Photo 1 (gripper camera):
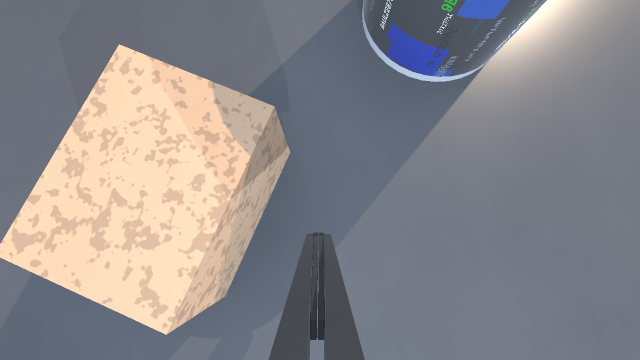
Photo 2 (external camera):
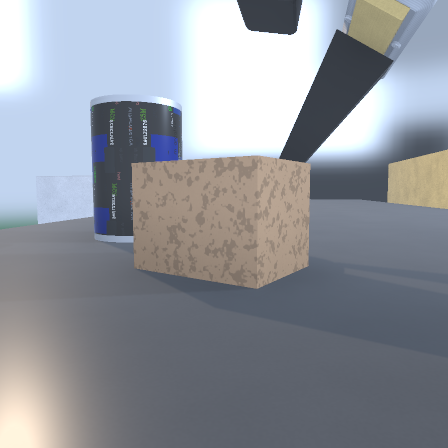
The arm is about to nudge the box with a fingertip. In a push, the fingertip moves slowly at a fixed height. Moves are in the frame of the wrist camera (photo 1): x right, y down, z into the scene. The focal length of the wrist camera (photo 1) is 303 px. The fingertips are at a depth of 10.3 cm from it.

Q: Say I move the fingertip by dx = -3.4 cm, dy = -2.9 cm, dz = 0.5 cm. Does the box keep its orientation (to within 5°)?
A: No.

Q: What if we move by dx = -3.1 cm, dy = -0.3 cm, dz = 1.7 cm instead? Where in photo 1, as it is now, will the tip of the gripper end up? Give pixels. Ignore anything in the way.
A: (240, 223)

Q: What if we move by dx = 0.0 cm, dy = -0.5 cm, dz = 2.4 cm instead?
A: (318, 218)

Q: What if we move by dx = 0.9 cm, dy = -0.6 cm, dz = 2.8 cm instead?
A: (340, 213)
